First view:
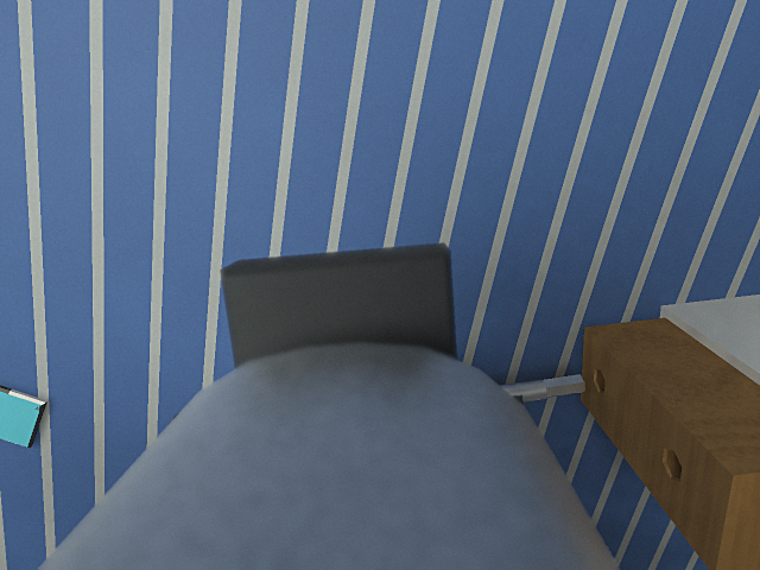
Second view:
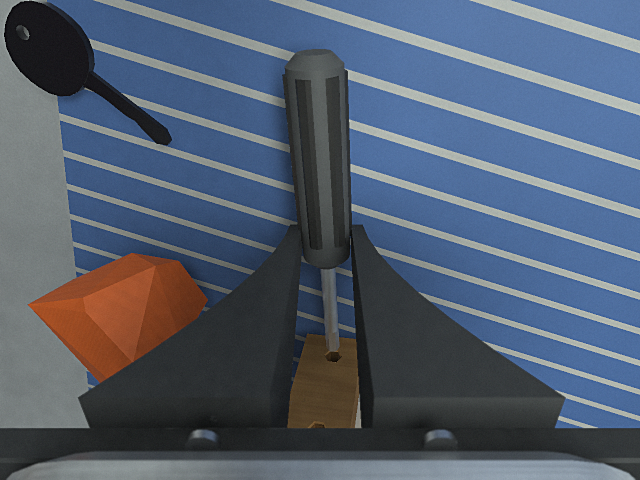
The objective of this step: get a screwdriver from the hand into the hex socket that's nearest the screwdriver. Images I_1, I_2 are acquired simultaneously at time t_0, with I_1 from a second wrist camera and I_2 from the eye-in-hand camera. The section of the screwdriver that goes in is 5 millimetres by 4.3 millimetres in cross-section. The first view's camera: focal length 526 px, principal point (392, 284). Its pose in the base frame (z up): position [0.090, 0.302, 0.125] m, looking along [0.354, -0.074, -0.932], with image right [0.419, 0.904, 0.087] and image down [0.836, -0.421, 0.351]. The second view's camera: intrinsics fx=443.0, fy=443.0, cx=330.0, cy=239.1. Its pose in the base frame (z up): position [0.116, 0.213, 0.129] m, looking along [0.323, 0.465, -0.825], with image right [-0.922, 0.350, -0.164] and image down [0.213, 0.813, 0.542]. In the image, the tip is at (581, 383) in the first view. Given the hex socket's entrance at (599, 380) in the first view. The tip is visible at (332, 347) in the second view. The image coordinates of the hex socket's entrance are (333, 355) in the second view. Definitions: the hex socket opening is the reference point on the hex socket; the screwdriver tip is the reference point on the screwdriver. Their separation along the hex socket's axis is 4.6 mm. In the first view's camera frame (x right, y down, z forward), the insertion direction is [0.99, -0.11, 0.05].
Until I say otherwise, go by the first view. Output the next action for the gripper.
Roll the screwdriver 9.5° clockwise, as seen from its tail end. Then slide it straight in.
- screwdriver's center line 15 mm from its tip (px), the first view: (524, 392)
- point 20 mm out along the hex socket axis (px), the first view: (522, 390)
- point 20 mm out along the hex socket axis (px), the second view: (332, 317)
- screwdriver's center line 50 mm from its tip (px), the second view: (325, 236)
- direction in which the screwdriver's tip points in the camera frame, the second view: [0.05, 0.84, 0.54]
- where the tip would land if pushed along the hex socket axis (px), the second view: (333, 356)
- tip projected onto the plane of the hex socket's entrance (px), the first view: (599, 381)
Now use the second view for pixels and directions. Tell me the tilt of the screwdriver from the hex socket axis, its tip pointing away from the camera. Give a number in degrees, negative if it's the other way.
-0.8
